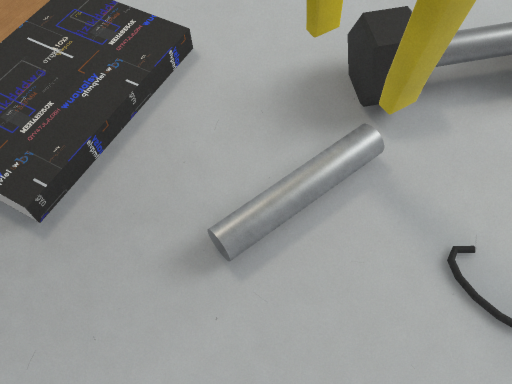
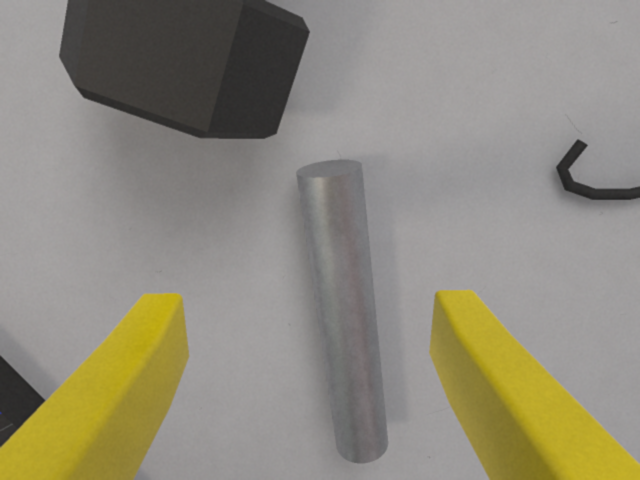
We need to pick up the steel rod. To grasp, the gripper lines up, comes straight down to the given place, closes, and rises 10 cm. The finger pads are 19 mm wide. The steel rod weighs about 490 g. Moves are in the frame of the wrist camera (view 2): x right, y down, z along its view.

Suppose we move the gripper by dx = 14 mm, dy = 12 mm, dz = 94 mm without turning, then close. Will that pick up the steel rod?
Yes.

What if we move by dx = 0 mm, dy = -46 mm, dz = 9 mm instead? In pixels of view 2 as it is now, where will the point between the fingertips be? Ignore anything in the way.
(310, 145)

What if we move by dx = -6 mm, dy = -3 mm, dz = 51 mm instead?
(294, 293)

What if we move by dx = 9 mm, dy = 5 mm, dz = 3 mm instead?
(344, 344)

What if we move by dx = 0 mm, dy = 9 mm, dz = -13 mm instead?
(308, 375)

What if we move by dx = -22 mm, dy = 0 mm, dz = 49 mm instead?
(246, 301)

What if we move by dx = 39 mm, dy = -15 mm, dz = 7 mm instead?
(460, 263)

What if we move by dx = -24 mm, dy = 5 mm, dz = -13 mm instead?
(196, 361)
